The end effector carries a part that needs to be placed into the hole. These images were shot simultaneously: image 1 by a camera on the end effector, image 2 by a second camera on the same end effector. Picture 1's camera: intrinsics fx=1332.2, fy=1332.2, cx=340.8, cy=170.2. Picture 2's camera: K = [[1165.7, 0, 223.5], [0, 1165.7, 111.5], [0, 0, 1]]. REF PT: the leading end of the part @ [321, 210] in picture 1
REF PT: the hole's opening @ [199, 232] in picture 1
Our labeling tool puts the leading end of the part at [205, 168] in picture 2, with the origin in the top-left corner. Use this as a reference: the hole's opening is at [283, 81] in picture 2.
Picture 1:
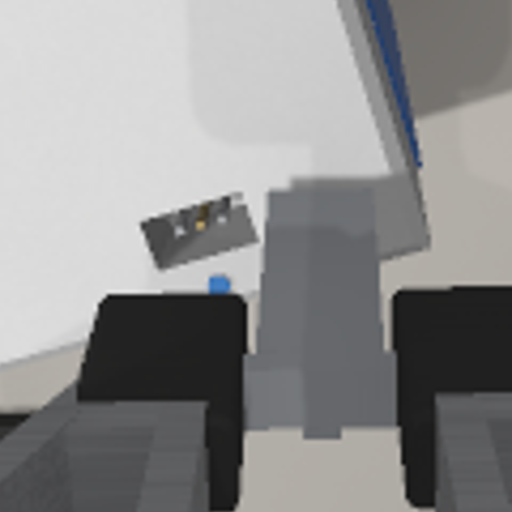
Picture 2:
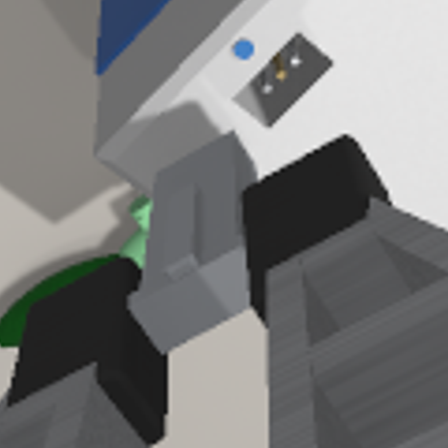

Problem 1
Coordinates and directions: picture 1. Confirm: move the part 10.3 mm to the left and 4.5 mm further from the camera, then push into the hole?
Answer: No. Tilt the part's back end 6 deg nearer to the camera, pivoting on its leading end. Roll it 17 deg anticlockwise, as seen from its back end. Then make that move, and slide it straight in.

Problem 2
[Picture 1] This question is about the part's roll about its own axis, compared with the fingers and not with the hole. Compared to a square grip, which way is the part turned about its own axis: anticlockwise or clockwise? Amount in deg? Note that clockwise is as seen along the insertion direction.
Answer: 0 deg

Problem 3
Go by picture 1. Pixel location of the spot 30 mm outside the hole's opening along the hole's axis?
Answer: [159, 405]

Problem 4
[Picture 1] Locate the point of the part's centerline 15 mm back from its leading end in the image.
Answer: [320, 304]

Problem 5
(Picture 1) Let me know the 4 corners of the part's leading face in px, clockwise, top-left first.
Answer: [267, 188], [373, 187], [373, 232], [269, 234]

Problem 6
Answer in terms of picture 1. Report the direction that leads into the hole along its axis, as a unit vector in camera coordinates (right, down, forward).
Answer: [-0.01, -0.35, 0.94]

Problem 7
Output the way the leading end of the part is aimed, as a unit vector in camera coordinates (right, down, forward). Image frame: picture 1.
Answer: [-0.01, -0.45, 0.89]

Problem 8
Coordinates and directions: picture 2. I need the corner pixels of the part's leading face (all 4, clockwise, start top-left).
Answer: [155, 172], [232, 128], [256, 164], [179, 207]

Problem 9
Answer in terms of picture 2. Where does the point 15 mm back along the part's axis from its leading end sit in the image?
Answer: [204, 233]

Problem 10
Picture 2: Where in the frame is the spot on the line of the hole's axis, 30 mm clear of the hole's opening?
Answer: [326, 239]

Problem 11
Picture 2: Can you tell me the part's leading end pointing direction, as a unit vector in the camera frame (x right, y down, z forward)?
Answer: [0.00, -0.34, 0.94]

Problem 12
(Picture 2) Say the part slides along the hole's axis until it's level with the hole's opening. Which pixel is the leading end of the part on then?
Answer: [204, 156]

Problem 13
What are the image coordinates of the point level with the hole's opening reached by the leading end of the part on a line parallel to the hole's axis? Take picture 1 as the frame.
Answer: [321, 199]

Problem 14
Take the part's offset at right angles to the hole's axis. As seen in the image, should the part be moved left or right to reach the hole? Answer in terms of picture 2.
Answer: Right

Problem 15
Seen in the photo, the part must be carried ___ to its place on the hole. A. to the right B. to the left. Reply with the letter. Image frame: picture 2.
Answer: A
